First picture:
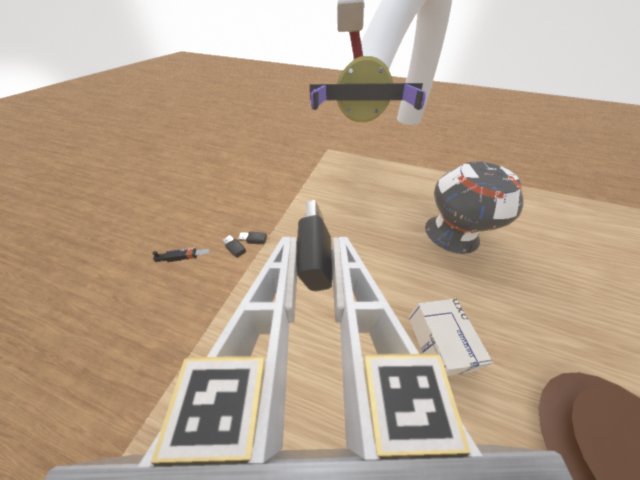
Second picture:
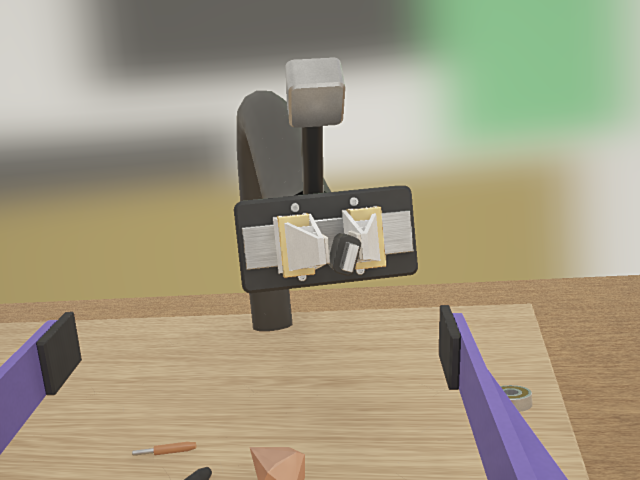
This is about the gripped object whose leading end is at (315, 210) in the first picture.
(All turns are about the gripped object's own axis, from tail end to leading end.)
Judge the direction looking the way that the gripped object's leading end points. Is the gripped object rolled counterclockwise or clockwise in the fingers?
Counterclockwise
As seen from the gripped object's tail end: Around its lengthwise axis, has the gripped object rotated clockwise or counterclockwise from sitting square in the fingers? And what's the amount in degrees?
Counterclockwise, 20°
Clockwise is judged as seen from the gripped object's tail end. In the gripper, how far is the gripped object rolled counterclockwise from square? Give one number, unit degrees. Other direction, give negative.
20
